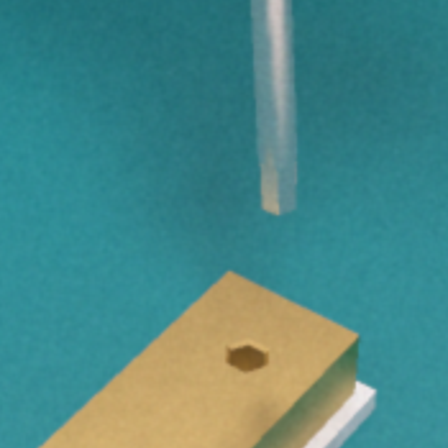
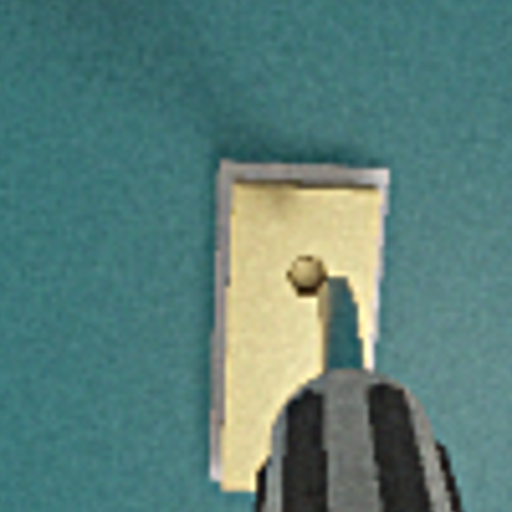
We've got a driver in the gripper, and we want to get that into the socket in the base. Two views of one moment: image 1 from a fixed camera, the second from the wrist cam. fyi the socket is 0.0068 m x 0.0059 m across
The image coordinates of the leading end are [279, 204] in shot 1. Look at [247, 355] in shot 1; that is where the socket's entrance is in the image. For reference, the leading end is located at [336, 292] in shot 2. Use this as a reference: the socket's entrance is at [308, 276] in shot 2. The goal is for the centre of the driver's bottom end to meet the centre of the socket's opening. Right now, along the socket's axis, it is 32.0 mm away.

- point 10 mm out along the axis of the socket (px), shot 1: [249, 311]
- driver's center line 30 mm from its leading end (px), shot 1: [273, 53]
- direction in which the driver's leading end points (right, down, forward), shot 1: [0.08, 0.82, 0.57]
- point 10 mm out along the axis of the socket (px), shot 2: [310, 286]
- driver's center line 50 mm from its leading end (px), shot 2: [344, 385]
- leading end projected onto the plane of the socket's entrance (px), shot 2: [324, 259]
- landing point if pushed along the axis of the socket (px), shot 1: [271, 352]

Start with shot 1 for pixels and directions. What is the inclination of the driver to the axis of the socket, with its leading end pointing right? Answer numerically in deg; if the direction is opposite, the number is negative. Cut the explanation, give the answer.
4

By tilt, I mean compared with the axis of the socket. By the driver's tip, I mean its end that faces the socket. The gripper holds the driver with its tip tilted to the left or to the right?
The tip is tilted to the right.

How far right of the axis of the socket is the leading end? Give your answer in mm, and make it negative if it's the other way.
4.0

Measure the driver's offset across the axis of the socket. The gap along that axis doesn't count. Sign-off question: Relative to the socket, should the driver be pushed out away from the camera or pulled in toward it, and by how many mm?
In toward the camera, 1.2 mm

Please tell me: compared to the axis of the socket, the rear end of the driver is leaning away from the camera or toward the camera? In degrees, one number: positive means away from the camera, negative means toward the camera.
-1
